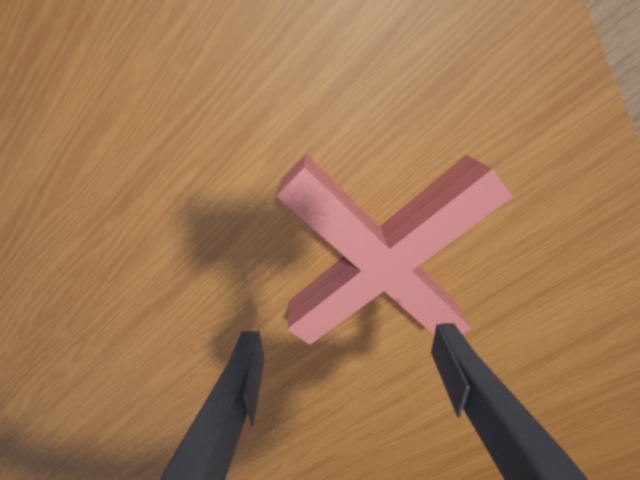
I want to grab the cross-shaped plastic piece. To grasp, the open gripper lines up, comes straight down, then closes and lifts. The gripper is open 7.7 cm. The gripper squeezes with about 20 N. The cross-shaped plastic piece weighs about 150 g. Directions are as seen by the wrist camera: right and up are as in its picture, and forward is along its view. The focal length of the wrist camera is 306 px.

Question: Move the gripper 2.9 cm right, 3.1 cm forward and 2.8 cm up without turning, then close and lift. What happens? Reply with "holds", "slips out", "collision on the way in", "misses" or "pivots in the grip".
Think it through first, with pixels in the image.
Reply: Open fingertips: (325, 274) and (464, 269)
Their height above the table: 3.6 cm
Way in: clear.
Between the pads: nothing. They close 0.7 cm short of it.
Answer: misses
